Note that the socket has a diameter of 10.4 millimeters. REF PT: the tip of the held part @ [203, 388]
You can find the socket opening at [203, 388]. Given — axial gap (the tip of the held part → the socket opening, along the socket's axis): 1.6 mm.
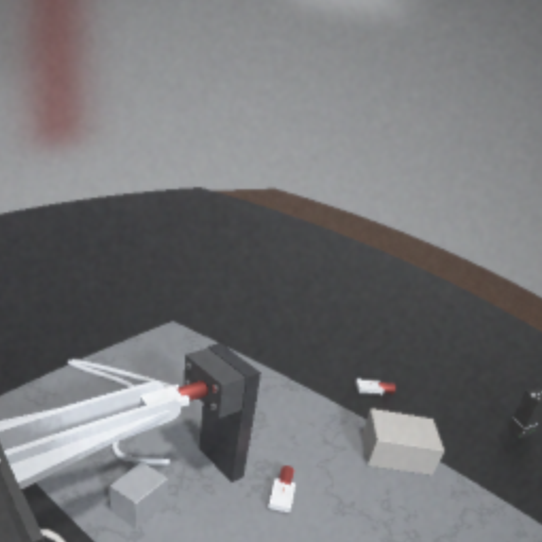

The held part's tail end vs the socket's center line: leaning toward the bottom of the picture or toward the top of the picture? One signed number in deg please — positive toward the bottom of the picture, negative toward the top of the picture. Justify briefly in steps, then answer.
Tip at [203, 388]
30 mm back along its center line: [159, 401]
If it were straight, that would be at [161, 402]
The difference has a component of 1.7 px toward the top of the picture
At about 1.71 px/mm, that's 1.7 / 1.71 = 1.0 mm
Its tail end leans asin(1.0 / 30) = 2° that way, so its tip points toward the bottom of the picture
Answer: -2
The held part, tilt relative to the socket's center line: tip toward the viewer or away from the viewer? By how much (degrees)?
Toward, 5°
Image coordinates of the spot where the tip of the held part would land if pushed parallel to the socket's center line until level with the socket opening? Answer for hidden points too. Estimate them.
[206, 387]
